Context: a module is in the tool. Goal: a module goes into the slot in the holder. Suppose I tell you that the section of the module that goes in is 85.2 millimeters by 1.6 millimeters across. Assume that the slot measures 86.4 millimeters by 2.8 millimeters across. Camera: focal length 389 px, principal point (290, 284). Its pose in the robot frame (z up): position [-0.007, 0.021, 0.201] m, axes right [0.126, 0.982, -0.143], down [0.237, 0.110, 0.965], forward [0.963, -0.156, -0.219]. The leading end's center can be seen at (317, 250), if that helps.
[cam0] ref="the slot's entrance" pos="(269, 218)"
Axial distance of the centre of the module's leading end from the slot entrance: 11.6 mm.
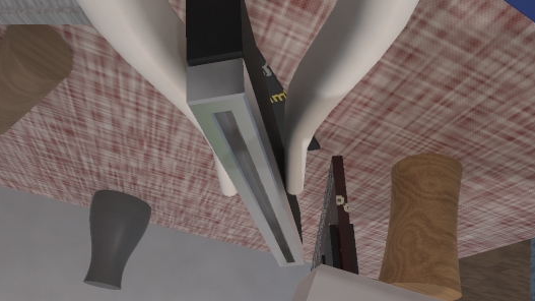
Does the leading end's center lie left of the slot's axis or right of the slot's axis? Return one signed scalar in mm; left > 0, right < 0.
-12
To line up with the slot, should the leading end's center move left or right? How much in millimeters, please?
12 mm left
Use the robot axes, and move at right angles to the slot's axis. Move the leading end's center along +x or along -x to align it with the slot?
+x
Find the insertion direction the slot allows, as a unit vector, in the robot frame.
[0.00, -0.21, -0.98]
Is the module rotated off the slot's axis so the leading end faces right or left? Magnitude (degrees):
0 degrees
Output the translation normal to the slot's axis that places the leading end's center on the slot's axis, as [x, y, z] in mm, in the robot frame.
[2.9, -11.9, 2.5]
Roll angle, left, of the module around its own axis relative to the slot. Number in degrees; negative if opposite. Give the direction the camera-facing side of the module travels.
-8
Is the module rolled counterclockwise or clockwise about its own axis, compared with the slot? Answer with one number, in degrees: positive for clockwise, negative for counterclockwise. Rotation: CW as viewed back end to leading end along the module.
8
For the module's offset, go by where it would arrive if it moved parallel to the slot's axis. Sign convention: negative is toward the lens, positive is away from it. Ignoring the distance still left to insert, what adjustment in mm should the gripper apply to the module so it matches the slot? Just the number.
4
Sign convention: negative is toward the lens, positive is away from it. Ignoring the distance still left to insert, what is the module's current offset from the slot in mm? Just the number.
-4
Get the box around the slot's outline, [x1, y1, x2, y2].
[215, 115, 294, 263]
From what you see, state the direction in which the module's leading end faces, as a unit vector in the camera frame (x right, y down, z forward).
[-0.06, -0.97, 0.25]
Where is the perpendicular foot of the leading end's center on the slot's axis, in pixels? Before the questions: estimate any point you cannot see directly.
(272, 258)
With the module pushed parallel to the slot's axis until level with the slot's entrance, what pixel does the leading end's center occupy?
(313, 208)
